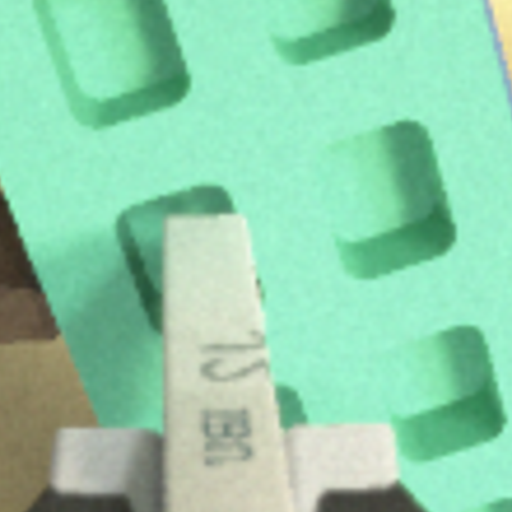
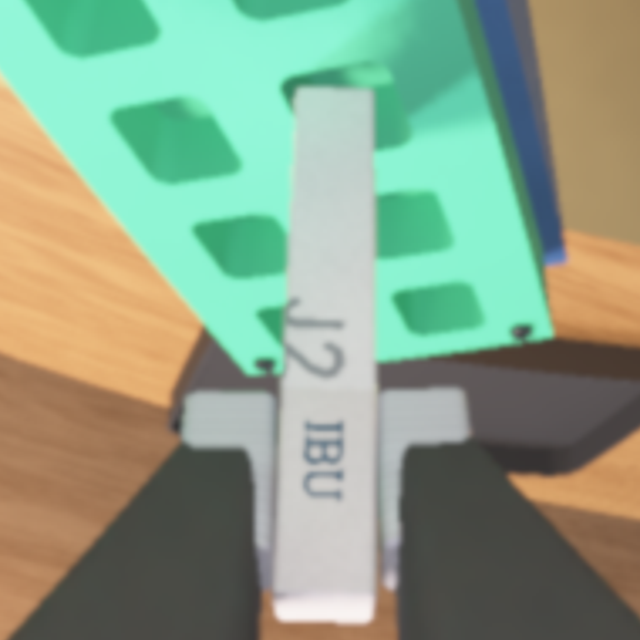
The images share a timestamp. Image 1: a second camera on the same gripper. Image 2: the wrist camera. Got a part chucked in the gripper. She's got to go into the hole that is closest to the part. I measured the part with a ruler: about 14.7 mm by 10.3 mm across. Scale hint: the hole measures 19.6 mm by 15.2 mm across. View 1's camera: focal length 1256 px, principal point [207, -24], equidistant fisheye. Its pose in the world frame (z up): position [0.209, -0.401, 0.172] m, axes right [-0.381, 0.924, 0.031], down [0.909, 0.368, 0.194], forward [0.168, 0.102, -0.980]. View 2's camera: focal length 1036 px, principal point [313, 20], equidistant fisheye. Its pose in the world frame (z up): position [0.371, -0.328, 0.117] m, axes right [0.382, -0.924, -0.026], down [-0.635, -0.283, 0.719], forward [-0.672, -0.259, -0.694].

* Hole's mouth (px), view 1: [190, 263]
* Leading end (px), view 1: [205, 268]
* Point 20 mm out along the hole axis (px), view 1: [193, 336]
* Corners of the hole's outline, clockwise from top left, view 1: [107, 212], [224, 176], [270, 311], [157, 344]
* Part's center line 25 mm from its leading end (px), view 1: [212, 365]
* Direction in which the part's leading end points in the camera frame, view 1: [-0.03, -0.19, 0.98]
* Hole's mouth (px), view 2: [348, 112]
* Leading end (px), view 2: [334, 121]
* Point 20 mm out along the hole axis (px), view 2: [347, 235]
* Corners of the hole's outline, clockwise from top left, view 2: [272, 78], [383, 57], [418, 144], [316, 162]
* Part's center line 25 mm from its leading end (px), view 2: [331, 280]
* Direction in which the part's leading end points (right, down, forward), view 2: [0.03, -0.72, 0.69]
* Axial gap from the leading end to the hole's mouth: 1.6 mm
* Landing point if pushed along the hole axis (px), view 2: [334, 112]
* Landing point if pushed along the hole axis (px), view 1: [204, 263]

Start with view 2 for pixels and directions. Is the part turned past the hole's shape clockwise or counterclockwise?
clockwise

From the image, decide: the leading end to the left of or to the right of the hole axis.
Left

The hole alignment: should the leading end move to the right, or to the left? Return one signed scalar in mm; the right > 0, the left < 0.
1.8
